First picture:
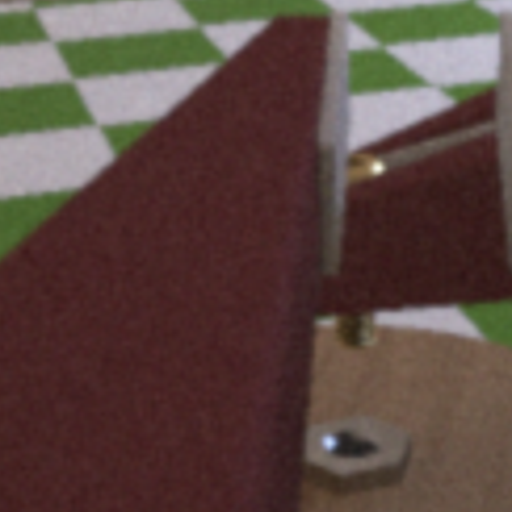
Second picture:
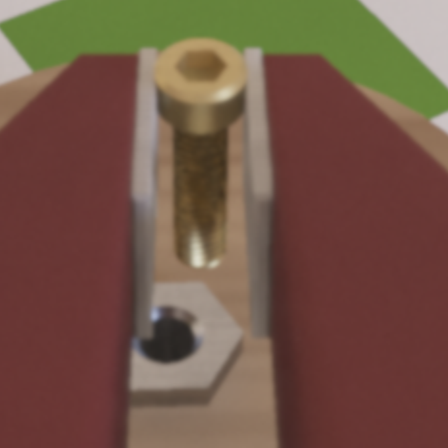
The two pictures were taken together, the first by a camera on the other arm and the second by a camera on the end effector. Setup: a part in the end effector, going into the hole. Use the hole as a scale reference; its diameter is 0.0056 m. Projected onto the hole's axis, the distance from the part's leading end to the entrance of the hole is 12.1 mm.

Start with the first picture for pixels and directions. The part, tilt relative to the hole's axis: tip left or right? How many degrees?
0.0°
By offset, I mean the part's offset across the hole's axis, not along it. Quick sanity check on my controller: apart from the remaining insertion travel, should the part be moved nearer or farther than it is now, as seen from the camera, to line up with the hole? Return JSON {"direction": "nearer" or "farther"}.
{"direction": "nearer"}
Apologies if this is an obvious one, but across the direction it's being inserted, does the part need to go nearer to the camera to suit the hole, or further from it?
nearer
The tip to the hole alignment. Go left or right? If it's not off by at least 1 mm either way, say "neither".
neither
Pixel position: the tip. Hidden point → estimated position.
(355, 341)
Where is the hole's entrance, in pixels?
(353, 443)
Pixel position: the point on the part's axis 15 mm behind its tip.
(351, 225)
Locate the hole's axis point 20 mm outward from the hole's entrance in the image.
(348, 291)
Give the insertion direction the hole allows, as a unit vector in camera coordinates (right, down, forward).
[0.02, 0.96, 0.28]
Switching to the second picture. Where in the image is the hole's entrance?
(166, 334)
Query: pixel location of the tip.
(200, 249)
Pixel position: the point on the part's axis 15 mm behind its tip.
(200, 133)
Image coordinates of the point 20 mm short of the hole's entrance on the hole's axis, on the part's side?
(164, 192)
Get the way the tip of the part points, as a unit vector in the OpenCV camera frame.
[0.00, 0.71, 0.71]
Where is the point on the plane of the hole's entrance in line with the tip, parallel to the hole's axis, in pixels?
(199, 332)
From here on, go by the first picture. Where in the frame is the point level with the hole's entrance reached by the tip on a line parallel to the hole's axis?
(358, 431)
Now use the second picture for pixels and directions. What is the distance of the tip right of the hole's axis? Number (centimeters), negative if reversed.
0.32
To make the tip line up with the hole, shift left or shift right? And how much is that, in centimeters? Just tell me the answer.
0.32 cm left
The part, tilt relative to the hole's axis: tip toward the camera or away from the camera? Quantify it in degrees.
0.0°
